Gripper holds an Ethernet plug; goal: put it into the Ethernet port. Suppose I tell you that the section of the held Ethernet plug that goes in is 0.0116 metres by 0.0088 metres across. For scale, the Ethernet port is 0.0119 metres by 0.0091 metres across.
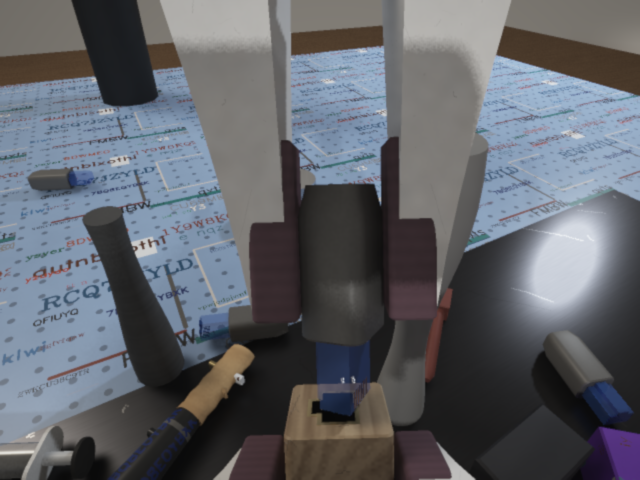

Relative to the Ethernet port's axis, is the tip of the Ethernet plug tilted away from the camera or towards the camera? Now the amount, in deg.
0 degrees

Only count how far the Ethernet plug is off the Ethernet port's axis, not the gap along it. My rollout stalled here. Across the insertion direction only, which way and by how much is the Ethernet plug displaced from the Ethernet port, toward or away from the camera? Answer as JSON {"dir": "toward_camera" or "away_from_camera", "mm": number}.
{"dir": "toward_camera", "mm": 2}

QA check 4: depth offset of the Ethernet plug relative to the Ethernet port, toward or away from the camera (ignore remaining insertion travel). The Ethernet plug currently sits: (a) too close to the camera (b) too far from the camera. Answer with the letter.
a

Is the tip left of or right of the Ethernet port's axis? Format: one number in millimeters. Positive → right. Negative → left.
2

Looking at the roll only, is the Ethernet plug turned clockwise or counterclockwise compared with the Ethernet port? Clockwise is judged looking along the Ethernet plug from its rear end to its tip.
Clockwise

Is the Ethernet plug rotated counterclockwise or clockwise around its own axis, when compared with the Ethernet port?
Clockwise

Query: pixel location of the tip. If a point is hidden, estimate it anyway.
(346, 399)

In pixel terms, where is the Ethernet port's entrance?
(337, 406)

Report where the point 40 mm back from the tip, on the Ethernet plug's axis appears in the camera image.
(341, 210)

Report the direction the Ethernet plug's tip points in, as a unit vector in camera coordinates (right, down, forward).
[0.03, 0.99, 0.13]

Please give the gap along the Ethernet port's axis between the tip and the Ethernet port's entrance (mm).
2 mm

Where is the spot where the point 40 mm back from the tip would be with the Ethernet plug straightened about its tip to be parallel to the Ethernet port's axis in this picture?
(341, 210)

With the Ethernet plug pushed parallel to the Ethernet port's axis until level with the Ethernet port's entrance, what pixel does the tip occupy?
(346, 410)

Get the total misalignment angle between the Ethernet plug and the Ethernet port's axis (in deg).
0 degrees
